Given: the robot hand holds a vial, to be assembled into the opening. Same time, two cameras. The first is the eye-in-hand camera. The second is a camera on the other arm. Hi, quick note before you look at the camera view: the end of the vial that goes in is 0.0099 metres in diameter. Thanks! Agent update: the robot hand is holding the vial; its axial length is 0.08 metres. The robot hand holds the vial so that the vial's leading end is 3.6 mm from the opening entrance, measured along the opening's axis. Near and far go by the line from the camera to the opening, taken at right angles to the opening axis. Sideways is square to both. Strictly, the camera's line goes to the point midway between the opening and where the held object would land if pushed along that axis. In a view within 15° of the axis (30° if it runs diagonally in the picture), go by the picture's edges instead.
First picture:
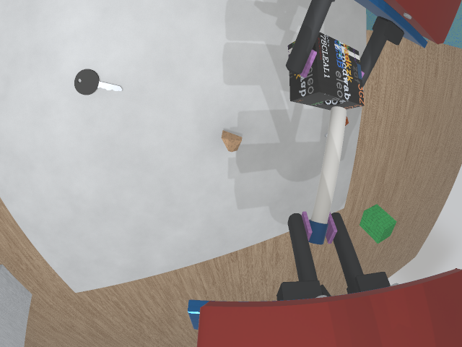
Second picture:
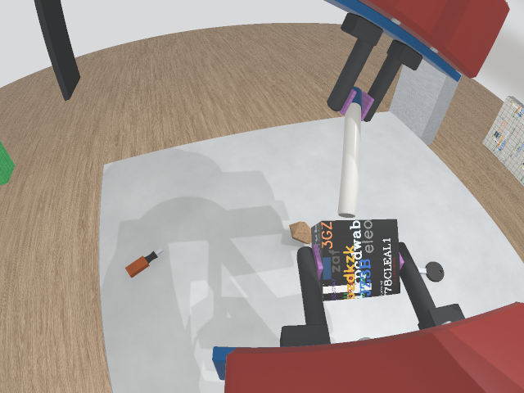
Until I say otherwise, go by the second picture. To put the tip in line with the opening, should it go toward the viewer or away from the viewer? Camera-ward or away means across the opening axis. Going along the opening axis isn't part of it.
away
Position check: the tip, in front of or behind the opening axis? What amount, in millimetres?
3.4 mm in front
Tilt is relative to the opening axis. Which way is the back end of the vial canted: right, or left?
It's canted right.
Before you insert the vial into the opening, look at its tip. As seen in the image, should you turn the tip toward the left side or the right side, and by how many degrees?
The right side, 9 degrees
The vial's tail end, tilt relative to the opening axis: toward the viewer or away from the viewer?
away
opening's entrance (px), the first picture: (331, 102)
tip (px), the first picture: (338, 109)
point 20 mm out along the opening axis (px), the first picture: (332, 135)
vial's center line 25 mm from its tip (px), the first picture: (333, 149)
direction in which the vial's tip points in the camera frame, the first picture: [0.21, -0.98, 0.00]
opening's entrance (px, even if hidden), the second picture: (352, 222)
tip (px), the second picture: (346, 215)
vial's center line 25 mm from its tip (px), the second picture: (350, 171)
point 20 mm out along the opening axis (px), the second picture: (350, 186)
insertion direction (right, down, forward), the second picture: [0.00, 0.97, -0.23]
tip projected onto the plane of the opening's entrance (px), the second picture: (347, 222)
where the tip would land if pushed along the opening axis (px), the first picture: (338, 103)
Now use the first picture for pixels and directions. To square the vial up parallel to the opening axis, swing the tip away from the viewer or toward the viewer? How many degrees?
6 deg toward
